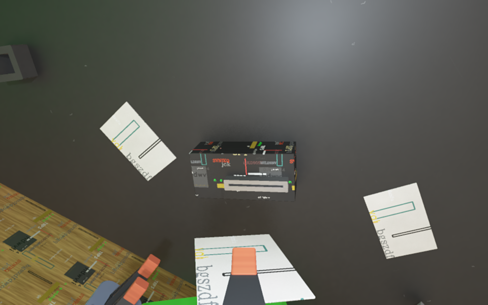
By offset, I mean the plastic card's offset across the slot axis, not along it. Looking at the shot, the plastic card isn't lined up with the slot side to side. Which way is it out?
Left
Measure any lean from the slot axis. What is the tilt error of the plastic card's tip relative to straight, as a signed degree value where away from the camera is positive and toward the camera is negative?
+24°
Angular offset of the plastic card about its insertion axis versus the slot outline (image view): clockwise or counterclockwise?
clockwise
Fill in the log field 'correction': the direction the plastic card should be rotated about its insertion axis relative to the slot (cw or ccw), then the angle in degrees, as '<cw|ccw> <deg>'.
ccw 4
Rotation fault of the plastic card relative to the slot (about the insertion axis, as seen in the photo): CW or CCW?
CW
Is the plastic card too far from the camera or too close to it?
Too close to the camera, by 6.8 mm.
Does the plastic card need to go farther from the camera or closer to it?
Farther from the camera, by 6.8 mm.
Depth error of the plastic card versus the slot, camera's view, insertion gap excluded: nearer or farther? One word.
nearer
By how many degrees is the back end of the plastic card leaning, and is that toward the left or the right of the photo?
15°, toward the right.
